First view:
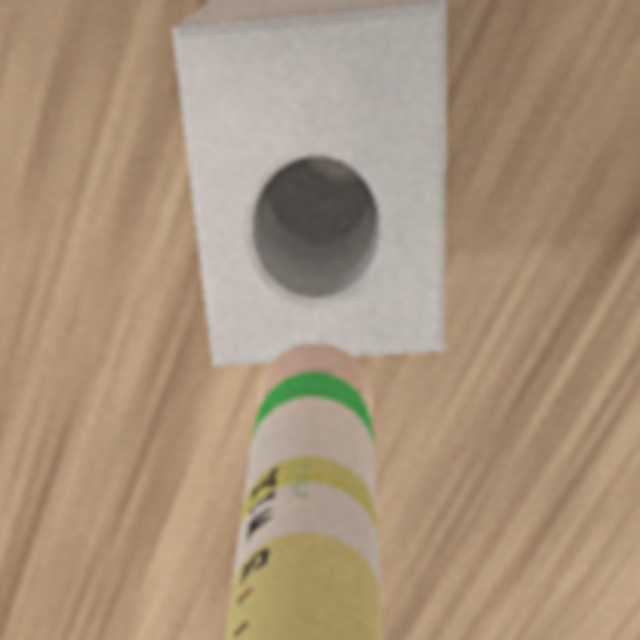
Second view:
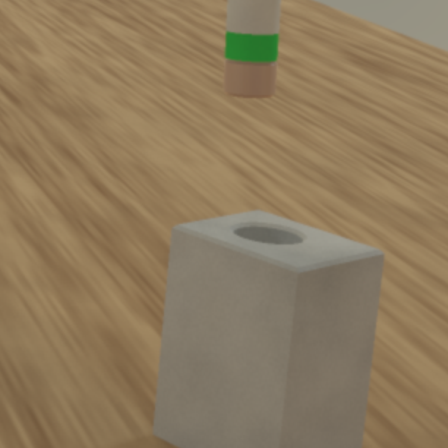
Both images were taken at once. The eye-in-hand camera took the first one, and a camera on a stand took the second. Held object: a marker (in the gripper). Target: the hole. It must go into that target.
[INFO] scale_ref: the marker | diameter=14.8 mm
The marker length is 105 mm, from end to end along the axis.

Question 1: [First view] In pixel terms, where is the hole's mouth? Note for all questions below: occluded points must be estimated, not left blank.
(315, 231)
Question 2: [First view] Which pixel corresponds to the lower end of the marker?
(315, 397)
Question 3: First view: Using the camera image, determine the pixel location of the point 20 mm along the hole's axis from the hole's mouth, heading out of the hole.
(313, 264)
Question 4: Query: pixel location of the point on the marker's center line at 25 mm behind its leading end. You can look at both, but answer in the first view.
(311, 484)
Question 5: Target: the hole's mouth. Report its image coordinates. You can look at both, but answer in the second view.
(268, 233)
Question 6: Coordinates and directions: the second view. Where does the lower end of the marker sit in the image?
(249, 94)
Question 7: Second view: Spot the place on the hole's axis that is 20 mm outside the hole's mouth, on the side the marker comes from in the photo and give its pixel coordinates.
(275, 164)
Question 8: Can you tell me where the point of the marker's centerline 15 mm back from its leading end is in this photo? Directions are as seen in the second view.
(251, 42)
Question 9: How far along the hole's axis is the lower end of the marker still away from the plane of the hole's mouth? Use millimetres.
38 mm
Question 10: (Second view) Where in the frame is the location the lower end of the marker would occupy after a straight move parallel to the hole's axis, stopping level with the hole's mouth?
(236, 221)
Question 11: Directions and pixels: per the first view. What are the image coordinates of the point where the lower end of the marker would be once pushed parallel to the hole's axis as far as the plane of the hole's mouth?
(319, 315)
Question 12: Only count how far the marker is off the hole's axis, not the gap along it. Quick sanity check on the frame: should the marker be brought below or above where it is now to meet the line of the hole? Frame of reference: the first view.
Above
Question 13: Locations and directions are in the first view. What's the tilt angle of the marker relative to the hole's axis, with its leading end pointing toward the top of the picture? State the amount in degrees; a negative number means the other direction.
3
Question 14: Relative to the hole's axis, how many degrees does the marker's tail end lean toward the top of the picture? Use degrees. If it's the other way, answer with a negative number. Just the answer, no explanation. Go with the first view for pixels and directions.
-3
